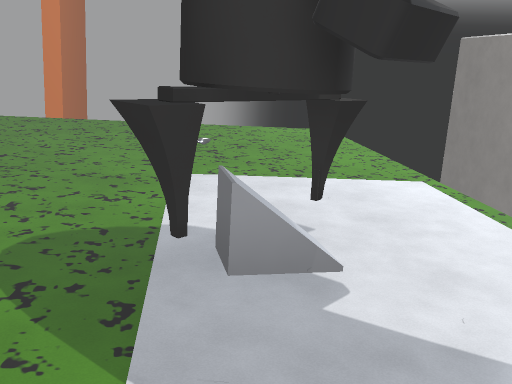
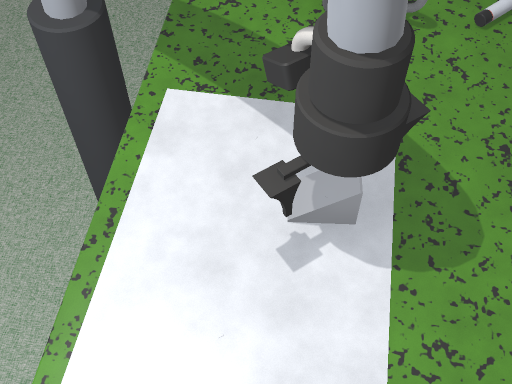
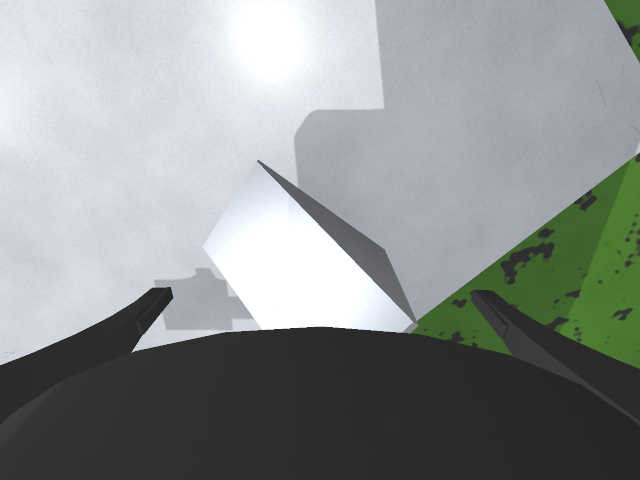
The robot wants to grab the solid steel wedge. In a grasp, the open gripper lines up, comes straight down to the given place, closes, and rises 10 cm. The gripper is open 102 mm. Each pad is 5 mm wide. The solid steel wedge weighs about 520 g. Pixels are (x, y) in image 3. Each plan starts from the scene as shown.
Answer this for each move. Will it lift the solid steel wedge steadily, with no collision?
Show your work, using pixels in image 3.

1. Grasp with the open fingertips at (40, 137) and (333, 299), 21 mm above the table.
Way in: a finger hits the solid steel wedge at (347, 355).
Answer: No

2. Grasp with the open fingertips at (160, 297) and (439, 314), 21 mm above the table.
Way in: clear.
The fingers overlap it by 26 mm from their tips.
They meet a corner or a slope.
That's too steep for friction to hold.
Answer: No
